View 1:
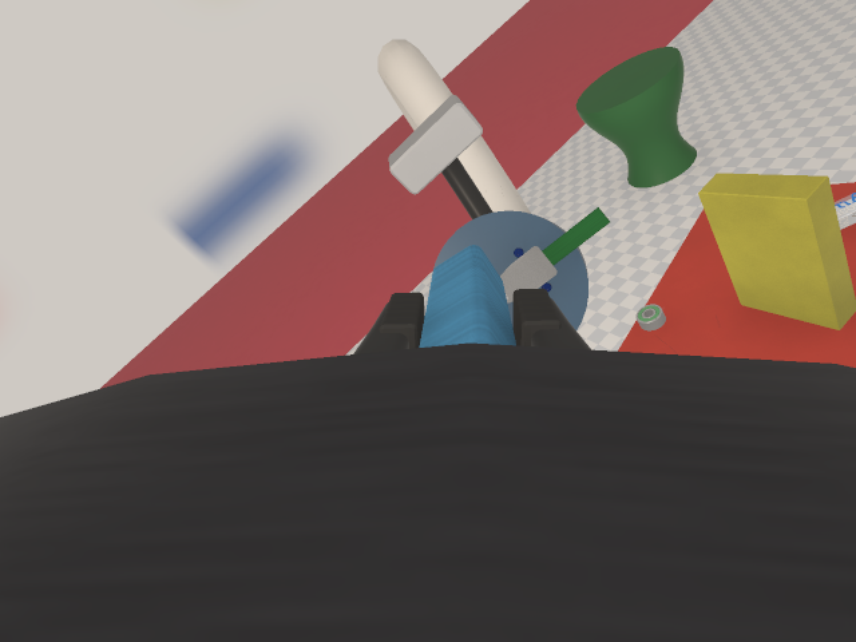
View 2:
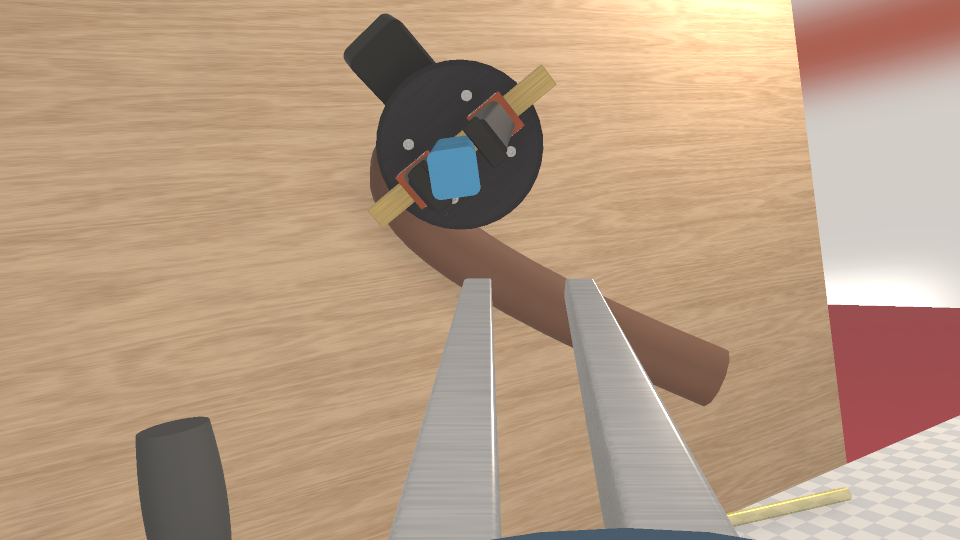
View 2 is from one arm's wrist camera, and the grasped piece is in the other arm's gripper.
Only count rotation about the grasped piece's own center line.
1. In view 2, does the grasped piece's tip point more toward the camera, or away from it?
Toward
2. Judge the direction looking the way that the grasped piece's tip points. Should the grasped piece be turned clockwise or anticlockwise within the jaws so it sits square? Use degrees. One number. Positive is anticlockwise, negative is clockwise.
-31
